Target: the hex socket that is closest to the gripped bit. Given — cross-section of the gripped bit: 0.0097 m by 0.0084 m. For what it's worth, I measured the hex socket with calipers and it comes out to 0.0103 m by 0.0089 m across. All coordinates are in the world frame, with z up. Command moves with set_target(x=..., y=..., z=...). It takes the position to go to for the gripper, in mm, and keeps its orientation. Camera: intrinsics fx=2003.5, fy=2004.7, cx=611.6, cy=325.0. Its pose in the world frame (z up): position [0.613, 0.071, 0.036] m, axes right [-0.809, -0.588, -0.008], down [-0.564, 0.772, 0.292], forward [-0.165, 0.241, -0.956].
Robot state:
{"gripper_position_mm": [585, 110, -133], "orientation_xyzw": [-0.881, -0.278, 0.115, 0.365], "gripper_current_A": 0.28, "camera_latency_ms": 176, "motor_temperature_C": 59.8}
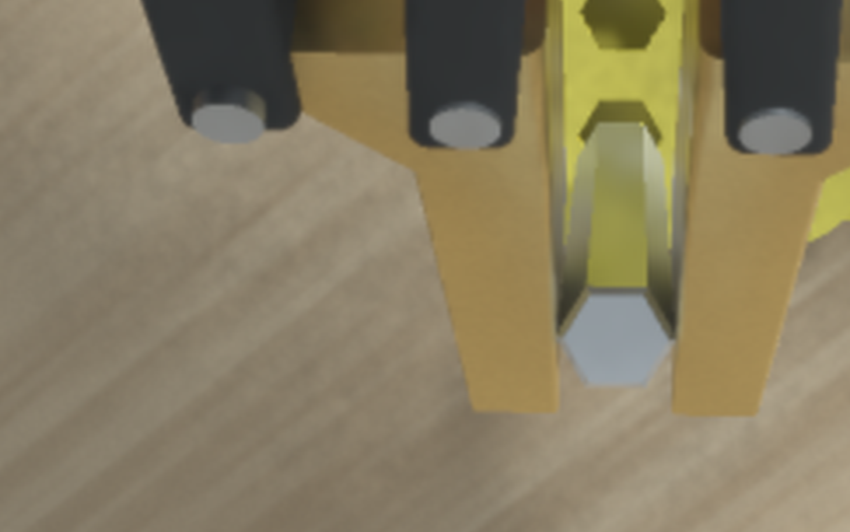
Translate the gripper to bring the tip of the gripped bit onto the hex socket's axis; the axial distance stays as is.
set_target(x=585, y=110, z=-133)

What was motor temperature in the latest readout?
59.8 C
